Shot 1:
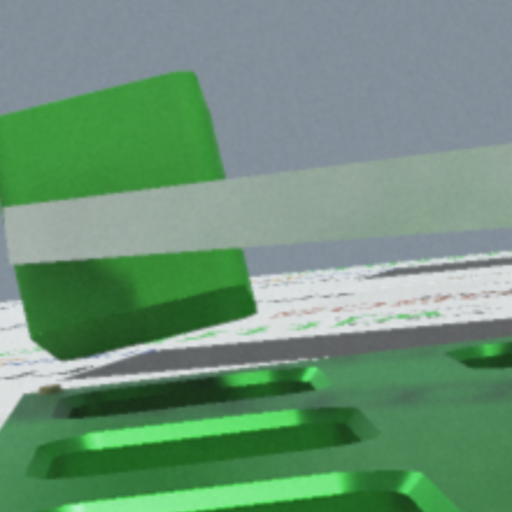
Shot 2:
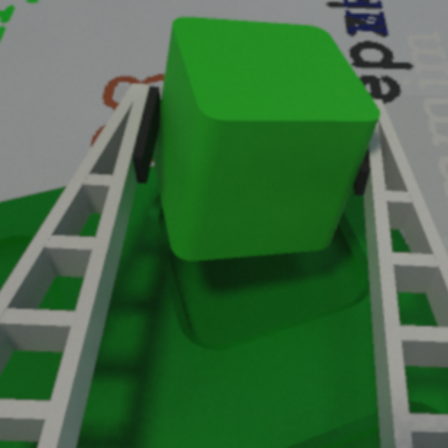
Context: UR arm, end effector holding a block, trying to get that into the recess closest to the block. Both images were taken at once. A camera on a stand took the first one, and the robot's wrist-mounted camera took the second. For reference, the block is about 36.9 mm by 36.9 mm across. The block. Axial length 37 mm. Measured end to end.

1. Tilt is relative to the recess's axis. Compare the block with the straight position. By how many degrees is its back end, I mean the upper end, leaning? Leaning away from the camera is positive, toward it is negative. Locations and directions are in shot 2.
+10°
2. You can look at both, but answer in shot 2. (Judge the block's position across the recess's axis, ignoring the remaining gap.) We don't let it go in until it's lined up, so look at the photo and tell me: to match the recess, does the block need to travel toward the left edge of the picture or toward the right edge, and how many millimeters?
Toward the right edge, 5 mm
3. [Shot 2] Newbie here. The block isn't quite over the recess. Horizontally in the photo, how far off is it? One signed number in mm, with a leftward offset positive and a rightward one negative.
+5 mm
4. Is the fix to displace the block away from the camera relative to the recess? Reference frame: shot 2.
No
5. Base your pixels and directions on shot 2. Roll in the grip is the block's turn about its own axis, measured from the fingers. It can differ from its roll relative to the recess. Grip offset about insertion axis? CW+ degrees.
-18°
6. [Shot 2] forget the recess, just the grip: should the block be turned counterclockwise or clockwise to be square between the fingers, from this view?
clockwise
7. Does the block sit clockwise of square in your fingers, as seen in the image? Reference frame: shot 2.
No
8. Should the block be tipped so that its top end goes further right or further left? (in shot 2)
left
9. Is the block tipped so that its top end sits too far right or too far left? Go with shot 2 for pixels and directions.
right
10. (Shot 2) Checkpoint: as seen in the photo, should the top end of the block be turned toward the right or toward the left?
left
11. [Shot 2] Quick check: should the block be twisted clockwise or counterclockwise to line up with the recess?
counterclockwise
